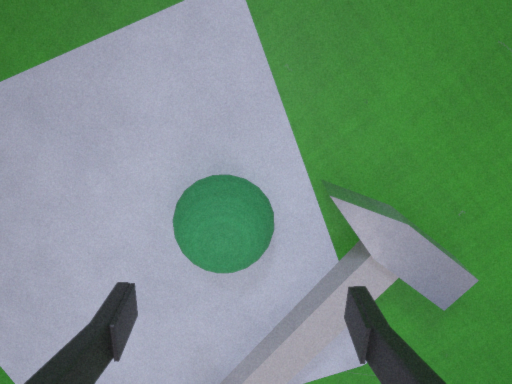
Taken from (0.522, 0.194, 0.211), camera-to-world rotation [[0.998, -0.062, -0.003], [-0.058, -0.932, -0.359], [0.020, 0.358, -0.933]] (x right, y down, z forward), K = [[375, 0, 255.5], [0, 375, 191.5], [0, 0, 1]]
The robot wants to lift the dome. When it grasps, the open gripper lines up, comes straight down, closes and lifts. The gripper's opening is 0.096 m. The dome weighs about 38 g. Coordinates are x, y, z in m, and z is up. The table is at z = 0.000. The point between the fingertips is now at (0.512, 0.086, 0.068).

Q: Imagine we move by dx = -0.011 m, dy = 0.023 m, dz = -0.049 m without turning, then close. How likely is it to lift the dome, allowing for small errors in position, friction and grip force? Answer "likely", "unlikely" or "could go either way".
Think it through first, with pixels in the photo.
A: Open fingertips: (134, 211) and (306, 215)
Their height above the table: 0.020 m
Way in: clear.
The fingers overlap it by 0.011 m from their tips.
They meet a corner or a slope.
That's too steep for friction to hold.
Answer: unlikely

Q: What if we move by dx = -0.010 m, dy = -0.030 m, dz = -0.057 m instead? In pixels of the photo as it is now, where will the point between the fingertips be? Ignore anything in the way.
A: (231, 284)

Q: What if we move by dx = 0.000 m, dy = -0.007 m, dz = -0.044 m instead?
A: (244, 262)

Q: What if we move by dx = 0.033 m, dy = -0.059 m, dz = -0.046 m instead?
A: (302, 328)

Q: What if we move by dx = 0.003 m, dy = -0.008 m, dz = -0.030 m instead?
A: (249, 277)

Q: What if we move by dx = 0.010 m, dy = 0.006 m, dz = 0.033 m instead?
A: (265, 342)

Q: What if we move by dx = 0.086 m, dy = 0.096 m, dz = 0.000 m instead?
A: (456, 69)

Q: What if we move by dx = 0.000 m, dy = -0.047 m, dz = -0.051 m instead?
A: (248, 312)

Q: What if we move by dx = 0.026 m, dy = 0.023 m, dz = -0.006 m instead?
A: (295, 245)
